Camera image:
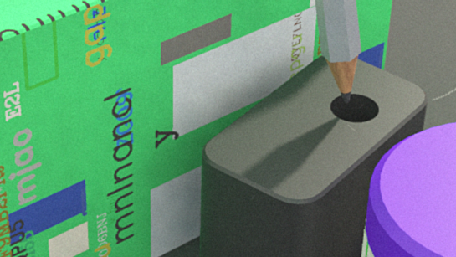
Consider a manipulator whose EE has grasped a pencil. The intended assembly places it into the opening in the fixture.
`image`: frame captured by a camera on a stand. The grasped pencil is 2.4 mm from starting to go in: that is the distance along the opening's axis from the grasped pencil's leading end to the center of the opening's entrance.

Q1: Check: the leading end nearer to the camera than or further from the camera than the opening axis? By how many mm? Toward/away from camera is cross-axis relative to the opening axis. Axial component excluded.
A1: 1.2 mm nearer
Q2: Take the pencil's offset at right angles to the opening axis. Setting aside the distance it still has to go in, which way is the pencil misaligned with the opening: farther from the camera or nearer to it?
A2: Nearer
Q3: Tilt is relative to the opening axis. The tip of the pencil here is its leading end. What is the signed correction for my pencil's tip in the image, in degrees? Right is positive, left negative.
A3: -11°
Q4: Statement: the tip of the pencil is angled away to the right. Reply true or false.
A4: true
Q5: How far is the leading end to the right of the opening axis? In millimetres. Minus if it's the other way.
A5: -2.0
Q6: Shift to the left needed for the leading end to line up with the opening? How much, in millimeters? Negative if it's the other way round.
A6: -2.0
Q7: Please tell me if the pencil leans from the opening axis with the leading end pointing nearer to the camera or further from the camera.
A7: nearer
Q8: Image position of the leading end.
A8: (346, 102)
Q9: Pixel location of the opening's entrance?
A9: (354, 108)
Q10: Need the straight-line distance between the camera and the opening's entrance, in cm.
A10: 34.8 cm
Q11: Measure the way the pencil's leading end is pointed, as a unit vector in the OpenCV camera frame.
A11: [0.11, 0.80, 0.59]
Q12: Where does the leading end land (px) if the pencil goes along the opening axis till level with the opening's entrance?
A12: (346, 110)
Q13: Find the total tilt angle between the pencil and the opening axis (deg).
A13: 11
